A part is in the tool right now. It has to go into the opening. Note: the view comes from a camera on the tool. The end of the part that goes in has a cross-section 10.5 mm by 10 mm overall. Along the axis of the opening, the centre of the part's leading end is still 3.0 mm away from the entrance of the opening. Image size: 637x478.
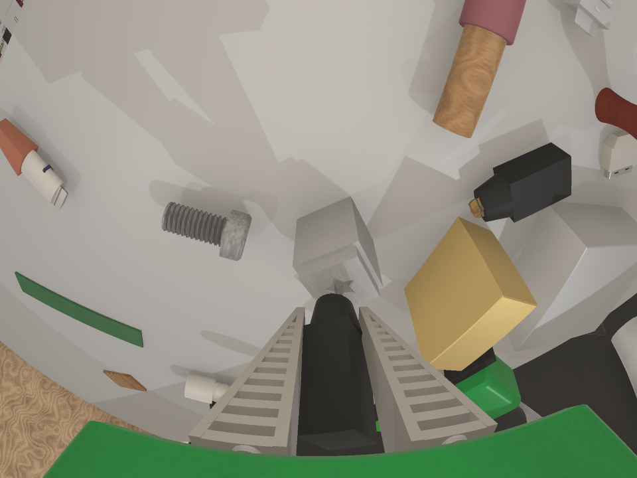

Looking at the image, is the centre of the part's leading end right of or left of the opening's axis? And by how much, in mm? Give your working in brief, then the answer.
Tip at (334, 298), opening at (340, 288)
Gap along the axis ≈ 3.0 mm
Pushed straight in, it lands at (333, 293)
Its miss has a component of 7.1 px left
Scale that way ≈ 2.3 px/mm
Offset = 7.1 / 2.3 = 3.1 mm
=> 3.1 mm left
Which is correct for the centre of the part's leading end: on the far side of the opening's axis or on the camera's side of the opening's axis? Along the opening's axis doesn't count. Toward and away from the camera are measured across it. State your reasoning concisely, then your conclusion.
Tip at (334, 298), opening at (340, 288)
Gap along the axis ≈ 3.0 mm
Pushed straight in, it lands at (333, 293)
Its miss has a component of 4.2 px away from the camera
Scale that way ≈ 1.53 px/mm
Offset = 4.2 / 1.53 = 2.7 mm
=> far side
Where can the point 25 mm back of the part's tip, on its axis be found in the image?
(336, 347)
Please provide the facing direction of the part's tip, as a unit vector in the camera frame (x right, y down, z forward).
[0.00, -0.62, 0.79]
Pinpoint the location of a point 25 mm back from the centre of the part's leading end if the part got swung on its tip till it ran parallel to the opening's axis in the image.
(336, 347)
